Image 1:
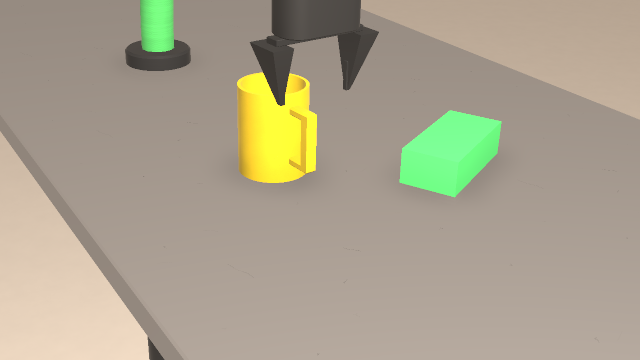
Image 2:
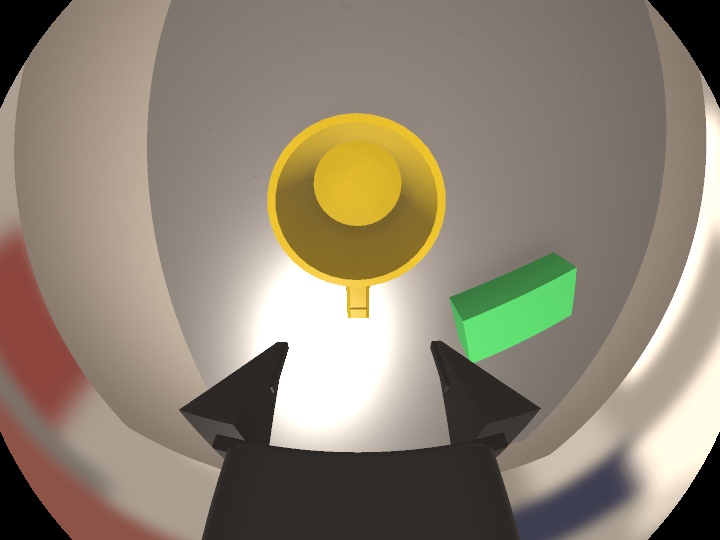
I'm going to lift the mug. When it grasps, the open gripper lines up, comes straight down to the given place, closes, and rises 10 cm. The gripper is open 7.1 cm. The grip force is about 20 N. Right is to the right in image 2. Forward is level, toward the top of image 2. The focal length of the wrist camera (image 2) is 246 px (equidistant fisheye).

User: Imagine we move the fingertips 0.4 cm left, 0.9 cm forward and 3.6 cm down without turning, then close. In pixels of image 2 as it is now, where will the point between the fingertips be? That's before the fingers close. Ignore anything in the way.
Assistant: [352, 293]

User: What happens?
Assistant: It's held firmly, and lifts cleanly.

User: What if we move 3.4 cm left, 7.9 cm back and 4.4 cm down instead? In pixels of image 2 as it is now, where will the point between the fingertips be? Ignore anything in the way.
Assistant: [318, 376]

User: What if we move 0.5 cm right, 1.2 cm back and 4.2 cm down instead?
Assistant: [367, 316]

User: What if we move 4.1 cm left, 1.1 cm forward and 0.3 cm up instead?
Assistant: [271, 331]

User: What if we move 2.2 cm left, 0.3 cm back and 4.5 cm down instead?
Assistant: [324, 301]
